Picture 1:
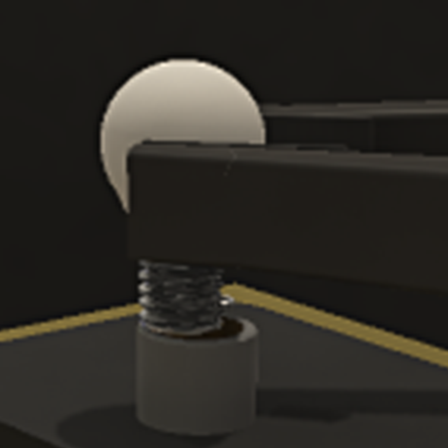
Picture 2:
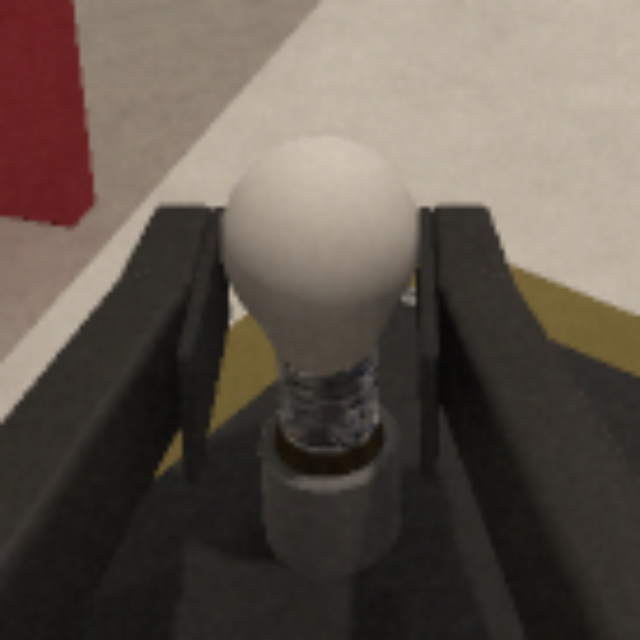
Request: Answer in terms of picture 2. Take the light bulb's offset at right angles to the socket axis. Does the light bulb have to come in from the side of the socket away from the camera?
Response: Yes
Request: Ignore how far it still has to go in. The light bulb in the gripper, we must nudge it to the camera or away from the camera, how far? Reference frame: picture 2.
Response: To the camera, 2.7 mm.
